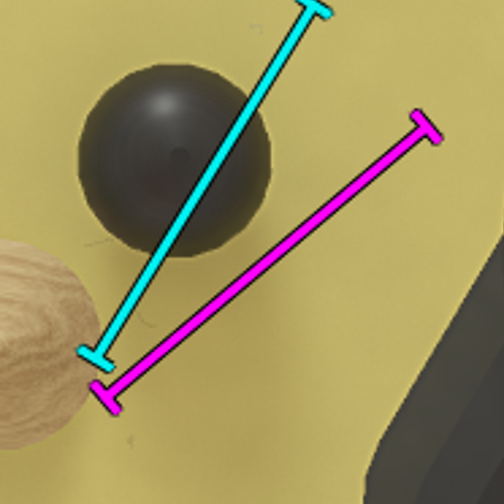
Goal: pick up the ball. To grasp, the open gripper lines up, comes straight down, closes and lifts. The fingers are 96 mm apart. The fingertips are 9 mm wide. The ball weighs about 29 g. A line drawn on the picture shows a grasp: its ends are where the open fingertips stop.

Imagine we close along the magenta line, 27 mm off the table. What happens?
The fingers miss it, and close on air.
